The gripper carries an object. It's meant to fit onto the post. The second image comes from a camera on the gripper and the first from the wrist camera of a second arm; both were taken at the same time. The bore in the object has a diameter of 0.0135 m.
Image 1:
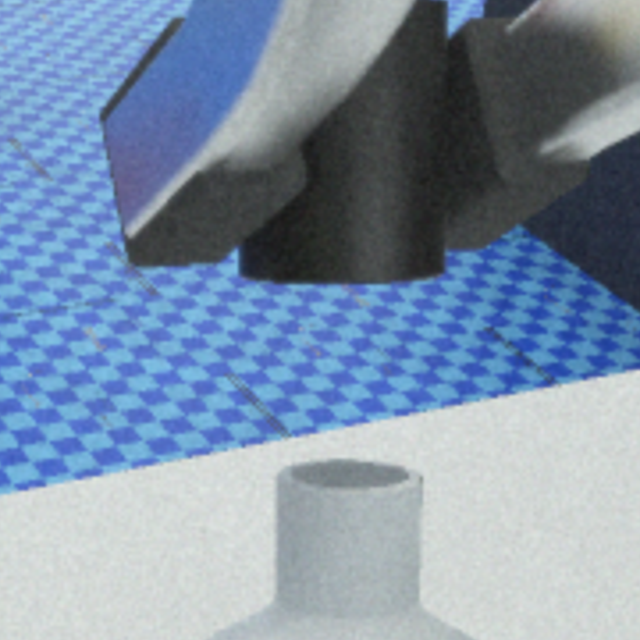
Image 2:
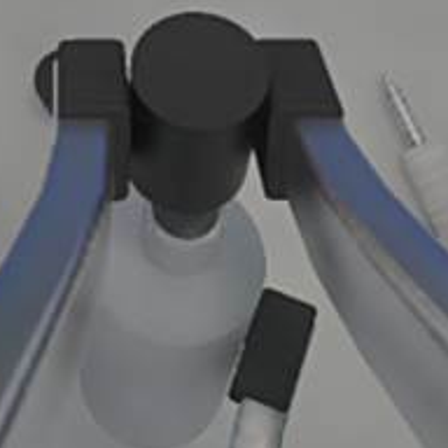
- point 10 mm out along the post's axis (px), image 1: (351, 352)
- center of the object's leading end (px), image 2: (185, 157)
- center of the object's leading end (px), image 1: (341, 275)
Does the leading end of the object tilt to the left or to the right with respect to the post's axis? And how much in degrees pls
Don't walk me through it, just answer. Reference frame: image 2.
right, 1°
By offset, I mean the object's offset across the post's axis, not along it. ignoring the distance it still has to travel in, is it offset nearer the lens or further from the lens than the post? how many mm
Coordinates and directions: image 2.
nearer the lens, 1 mm
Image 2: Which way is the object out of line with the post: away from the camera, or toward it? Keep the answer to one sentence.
It is out of line toward the camera.
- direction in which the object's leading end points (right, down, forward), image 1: [0.02, 0.98, 0.17]
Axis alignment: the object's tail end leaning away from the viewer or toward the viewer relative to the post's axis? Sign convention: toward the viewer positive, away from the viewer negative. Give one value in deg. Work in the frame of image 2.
-2
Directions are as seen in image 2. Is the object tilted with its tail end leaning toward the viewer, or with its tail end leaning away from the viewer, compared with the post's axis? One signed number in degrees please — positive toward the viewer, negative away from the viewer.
-2
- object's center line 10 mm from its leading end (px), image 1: (341, 147)
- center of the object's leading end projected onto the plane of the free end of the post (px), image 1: (337, 478)
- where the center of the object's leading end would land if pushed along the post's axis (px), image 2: (175, 211)
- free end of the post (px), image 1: (349, 474)
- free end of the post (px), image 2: (185, 206)
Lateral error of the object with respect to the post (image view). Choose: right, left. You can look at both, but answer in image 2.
Left
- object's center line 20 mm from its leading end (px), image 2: (199, 72)
